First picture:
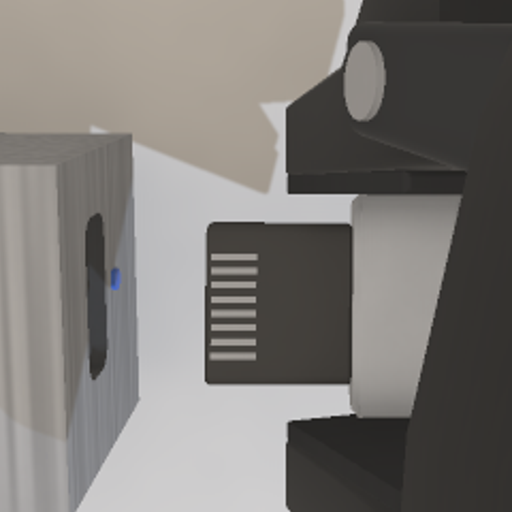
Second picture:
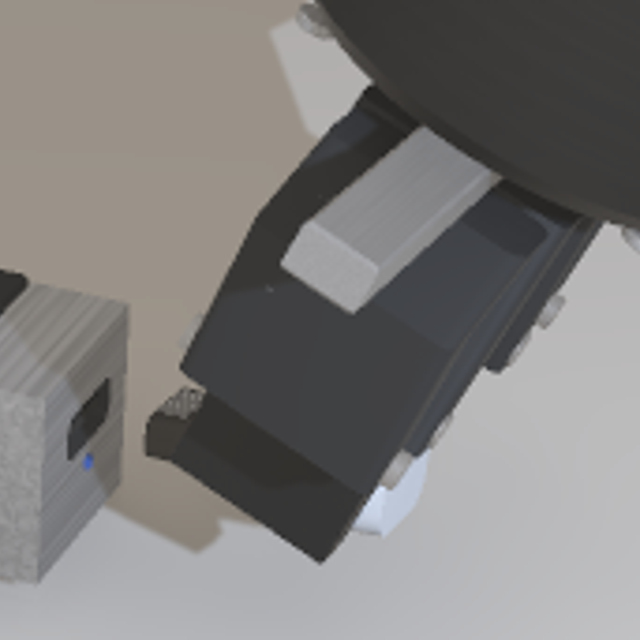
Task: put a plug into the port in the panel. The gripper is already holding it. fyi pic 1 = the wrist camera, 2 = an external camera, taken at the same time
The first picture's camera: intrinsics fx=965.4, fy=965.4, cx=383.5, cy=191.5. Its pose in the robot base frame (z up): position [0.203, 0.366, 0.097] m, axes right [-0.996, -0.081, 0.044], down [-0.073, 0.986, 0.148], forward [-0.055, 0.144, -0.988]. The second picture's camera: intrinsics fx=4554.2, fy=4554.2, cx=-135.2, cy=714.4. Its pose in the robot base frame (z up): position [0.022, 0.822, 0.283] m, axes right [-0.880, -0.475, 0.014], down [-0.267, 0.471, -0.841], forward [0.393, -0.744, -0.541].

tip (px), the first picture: (208, 302)
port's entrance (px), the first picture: (96, 295)
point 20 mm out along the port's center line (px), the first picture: (339, 295)
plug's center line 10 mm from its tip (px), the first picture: (332, 302)
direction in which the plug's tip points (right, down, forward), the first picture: [-1.00, -0.01, -0.07]
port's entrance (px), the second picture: (89, 419)
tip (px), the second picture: (163, 420)
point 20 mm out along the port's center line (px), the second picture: (246, 455)
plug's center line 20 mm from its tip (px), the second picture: (322, 460)
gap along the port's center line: 9.5 mm
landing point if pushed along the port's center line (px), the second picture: (89, 404)
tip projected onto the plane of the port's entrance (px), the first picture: (90, 302)

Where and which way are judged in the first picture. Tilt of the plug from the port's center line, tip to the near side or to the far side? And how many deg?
1.2° to the near side

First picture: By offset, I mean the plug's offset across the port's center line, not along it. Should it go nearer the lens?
No

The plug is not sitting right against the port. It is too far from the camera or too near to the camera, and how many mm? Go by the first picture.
Too near to the camera, by 2.0 mm.

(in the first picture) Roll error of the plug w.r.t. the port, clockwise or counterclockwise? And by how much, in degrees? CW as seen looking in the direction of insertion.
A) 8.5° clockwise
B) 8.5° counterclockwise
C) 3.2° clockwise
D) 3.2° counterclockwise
A

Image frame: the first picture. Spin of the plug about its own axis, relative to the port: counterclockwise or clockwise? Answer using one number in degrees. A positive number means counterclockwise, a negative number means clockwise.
-8.5

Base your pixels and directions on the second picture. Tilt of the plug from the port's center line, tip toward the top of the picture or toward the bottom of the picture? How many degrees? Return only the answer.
1.2° up

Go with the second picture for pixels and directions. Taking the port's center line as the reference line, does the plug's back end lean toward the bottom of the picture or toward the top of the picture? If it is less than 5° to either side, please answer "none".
none

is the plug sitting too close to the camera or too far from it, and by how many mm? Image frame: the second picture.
too close to the camera, 1.0 mm
